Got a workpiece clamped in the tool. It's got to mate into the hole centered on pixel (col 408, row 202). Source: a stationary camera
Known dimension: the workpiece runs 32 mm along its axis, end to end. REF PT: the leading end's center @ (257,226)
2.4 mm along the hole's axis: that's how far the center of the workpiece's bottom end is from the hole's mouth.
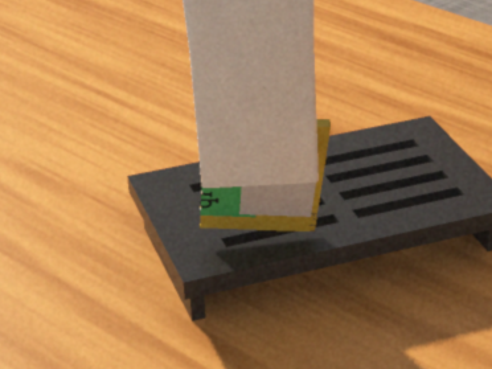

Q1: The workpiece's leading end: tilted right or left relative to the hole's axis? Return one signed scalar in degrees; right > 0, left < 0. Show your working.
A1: Leading end at (257,226)
10 mm back along its center line: (260,195)
If it were straight, that would be at (255,185)
The difference has a component of 5.4 px right
At about 4.89 px/mm, that's 5.4 / 4.89 = 1.1 mm
Its upper end leans asin(1.1 / 10) = 6° that way, so its leading end points left
Final answer: -6

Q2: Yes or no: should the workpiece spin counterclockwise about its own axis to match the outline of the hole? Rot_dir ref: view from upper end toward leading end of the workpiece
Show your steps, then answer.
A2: Across its leading end, its midline runs from (200,224) to (314,228)
Matched to the hole, that would run from (202,238) to (310,214)
So it's rolled about 18° clockwise
Final answer: yes

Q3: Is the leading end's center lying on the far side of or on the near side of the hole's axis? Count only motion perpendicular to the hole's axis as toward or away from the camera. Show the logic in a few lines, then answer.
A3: Leading end at (257,226), hole at (408,202)
Gap along the axis ≈ 2.4 mm
Pushed straight in, it lands at (257,236)
Its miss has a component of 33.5 px to the near side
Scale that way ≈ 2.51 px/mm
Offset = 33.5 / 2.51 = 13.3 mm
Final answer: near side

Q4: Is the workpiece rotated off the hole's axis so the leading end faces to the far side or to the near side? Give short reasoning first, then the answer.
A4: If it were straight, the workpiece would be seen about 57° from end-on
It's seen about 39° from end-on
Its upper end leans 57 - 39 = 18° to the near side, so its leading end points to the far side
Final answer: far side

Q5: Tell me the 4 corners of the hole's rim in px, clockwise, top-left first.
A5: (351,209), (457,186), (465,194), (358,218)

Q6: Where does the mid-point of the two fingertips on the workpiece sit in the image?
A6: (259,163)

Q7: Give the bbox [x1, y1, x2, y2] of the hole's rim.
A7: [351, 186, 465, 218]

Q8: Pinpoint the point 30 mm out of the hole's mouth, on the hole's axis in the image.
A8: (413,78)

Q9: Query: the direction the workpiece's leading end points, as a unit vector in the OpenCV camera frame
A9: [-0.09, 0.61, 0.79]

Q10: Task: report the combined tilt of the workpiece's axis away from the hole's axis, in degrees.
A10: 19 degrees
